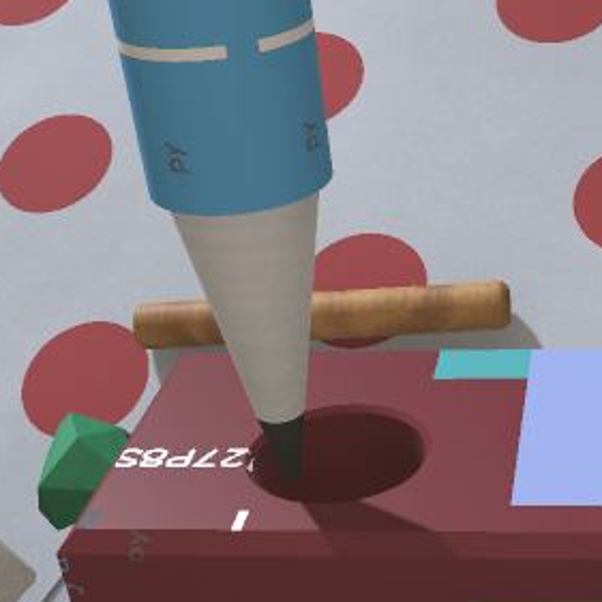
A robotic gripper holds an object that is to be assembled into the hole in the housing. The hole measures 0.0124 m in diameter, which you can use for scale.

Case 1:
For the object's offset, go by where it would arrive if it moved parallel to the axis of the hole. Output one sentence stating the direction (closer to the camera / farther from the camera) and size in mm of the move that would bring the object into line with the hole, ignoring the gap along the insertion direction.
Move it 2.7 mm farther from the camera.
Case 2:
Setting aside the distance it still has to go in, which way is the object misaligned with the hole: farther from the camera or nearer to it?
Nearer
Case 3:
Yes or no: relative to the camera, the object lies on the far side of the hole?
No
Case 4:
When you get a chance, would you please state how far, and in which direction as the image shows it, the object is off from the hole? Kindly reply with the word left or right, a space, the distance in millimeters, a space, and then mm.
left 3.5 mm
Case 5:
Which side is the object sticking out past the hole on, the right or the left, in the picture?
left
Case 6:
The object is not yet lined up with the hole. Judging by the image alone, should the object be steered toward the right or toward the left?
Toward the right
